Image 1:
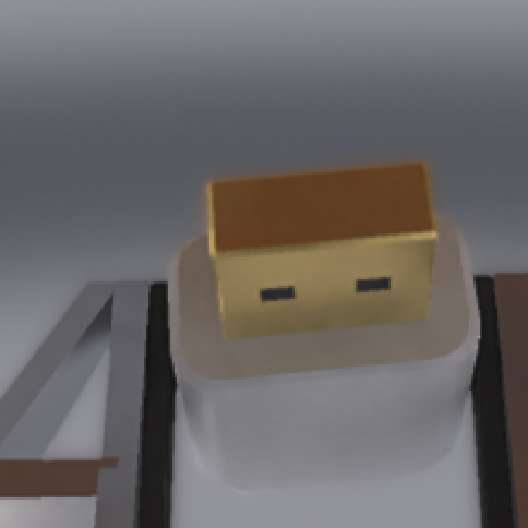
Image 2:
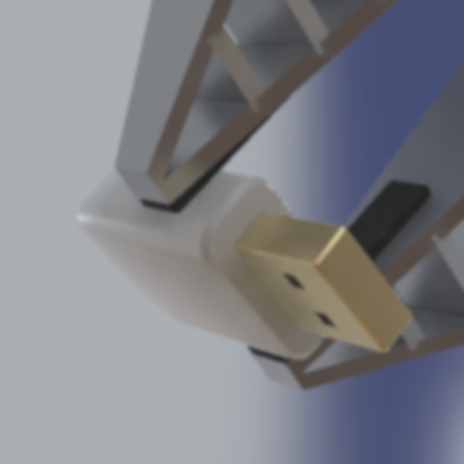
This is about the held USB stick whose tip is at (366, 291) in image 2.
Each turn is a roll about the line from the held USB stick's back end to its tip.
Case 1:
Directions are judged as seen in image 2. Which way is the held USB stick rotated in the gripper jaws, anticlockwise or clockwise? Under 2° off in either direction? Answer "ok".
anticlockwise
